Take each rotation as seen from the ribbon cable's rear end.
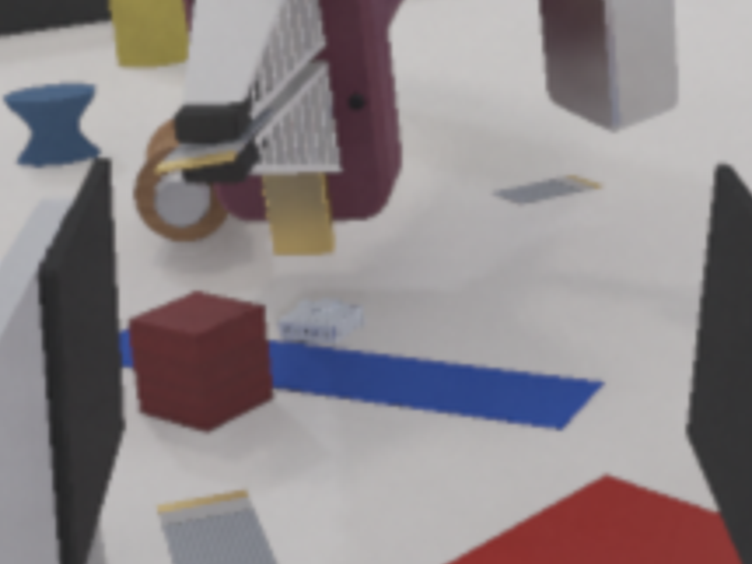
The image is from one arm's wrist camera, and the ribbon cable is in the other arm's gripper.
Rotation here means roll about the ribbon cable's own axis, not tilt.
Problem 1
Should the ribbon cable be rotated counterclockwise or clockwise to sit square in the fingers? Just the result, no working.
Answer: counterclockwise
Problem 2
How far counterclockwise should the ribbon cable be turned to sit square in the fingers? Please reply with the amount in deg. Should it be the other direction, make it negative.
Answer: 9
